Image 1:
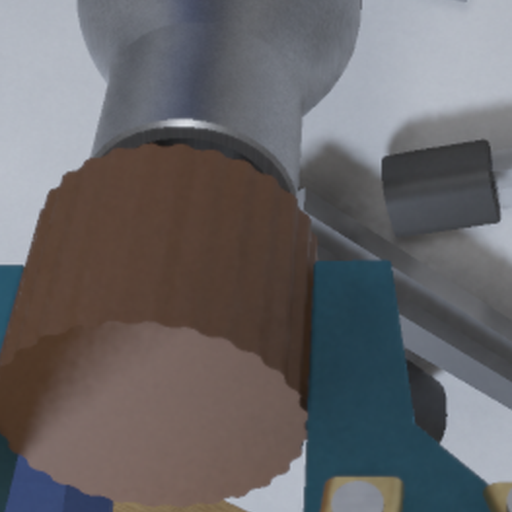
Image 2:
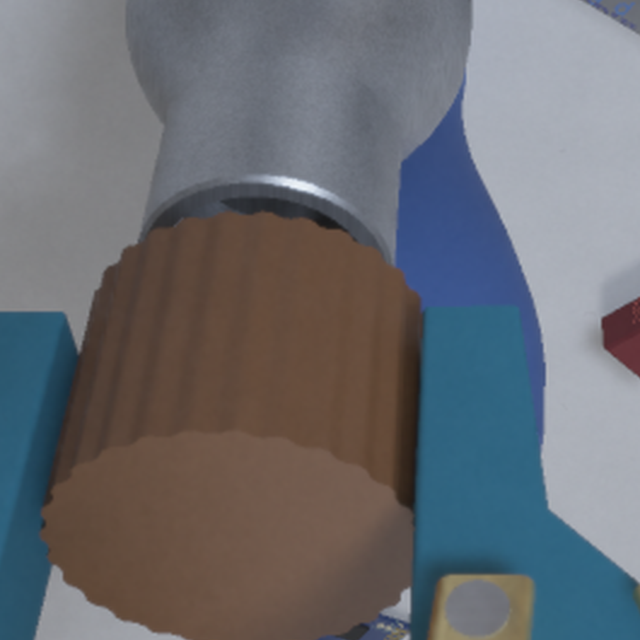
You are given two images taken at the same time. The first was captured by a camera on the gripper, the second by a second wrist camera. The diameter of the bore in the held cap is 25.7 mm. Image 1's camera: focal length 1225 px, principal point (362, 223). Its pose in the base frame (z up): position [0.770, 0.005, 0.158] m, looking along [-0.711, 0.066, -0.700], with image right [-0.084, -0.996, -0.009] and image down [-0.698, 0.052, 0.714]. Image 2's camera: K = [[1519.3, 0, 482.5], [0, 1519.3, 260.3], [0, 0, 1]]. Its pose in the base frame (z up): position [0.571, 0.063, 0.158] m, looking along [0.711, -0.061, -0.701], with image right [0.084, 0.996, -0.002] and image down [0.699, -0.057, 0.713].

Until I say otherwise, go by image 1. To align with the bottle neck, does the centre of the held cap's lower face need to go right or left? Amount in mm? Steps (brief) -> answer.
Leading end at (179, 247), bottle neck at (190, 203)
Gap along the axis ≈ 7.3 mm
Pushed straight on, it lands at (186, 201)
Its miss has a component of 4.5 px left
Scale that way ≈ 8.78 px/mm
Offset = 4.5 / 8.78 = 0.5 mm
So: Right, 0.5 mm
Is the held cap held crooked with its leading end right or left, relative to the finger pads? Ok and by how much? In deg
Right, 1°
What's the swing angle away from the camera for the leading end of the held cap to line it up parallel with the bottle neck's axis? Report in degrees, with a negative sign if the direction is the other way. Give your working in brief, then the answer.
Leading end at (179, 247)
20 mm back along its center line: (155, 393)
If it were straight, that would be at (156, 393)
The difference has a component of 0.2 px away from the camera
At about 5.97 px/mm, that's 0.2 / 5.97 = 0.0 mm
Its rear end leans asin(0.0 / 20) = 0° that way
So: 0
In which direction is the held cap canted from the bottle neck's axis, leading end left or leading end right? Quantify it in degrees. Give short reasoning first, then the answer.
Leading end at (179, 247)
20 mm back along its center line: (155, 393)
If it were straight, that would be at (156, 393)
The difference has a component of 1.0 px left
At about 10.17 px/mm, that's 1.0 / 10.17 = 0.1 mm
Its rear end leans asin(0.1 / 20) = 0° that way
So: 0°
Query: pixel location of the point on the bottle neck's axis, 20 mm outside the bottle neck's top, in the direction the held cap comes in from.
(170, 338)
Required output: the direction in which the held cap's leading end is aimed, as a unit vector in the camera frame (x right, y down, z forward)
[0.01, -0.71, 0.70]
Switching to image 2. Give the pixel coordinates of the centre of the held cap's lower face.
(262, 332)
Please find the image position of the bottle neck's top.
(265, 273)
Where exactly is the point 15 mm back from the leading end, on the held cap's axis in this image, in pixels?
(245, 464)
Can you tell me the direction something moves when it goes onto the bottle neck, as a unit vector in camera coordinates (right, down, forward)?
[0.00, -0.71, 0.70]
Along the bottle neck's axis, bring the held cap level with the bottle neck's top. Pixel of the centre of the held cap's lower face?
(270, 275)
